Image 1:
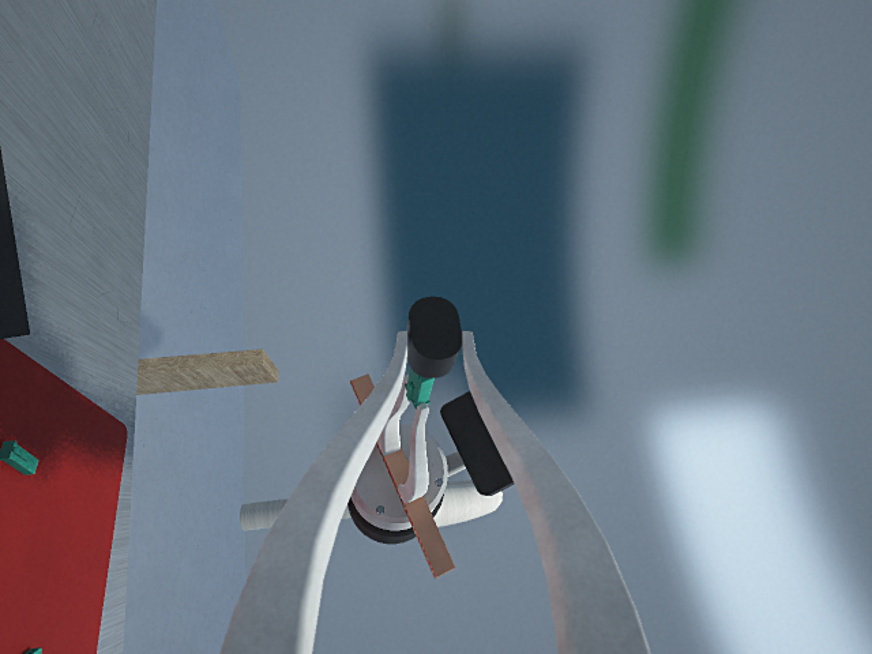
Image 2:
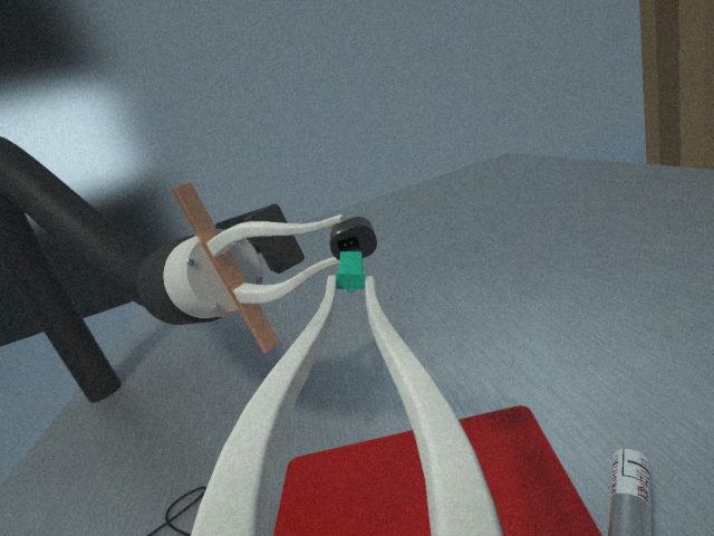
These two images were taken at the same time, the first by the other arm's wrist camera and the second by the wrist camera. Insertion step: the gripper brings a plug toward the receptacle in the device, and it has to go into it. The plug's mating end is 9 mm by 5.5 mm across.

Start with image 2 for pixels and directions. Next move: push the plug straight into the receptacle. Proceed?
Not yet. Tilt the plug's tail end 2° to the right, pivoting on its tip. Roll it 17° anticlockwise, as seen from its tail end. Shift the plug 1 mm to the left and 2 mm toward the viewer. Then push it straight in.
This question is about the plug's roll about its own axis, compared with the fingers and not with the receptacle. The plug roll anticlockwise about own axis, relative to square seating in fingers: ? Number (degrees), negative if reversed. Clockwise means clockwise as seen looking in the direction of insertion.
0
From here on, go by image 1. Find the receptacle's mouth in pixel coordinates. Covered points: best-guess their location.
(432, 355)
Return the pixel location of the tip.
(423, 369)
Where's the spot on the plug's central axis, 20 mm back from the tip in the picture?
(418, 390)
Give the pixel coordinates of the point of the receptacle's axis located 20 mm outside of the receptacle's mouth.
(425, 376)
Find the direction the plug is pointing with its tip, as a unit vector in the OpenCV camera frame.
[0.12, -0.46, -0.88]
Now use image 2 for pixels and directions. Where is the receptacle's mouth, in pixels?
(348, 244)
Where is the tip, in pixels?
(351, 257)
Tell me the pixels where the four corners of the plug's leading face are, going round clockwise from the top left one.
(340, 251), (361, 251), (361, 264), (340, 263)
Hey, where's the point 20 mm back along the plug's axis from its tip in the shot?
(350, 276)
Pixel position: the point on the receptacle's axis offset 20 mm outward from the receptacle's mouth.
(349, 260)
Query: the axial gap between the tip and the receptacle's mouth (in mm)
13 mm
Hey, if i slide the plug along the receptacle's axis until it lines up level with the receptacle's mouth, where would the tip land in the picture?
(350, 248)
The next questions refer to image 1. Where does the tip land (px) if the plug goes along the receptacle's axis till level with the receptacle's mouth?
(426, 354)
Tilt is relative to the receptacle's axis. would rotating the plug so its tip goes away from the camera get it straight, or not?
no
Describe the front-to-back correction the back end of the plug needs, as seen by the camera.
Leaning away from the camera
